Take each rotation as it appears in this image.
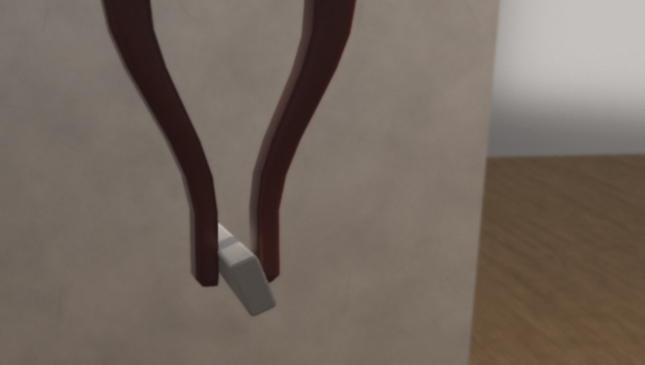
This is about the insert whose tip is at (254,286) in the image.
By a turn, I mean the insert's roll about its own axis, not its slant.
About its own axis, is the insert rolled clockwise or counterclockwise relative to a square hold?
Counterclockwise
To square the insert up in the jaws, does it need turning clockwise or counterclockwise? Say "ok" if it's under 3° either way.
Clockwise
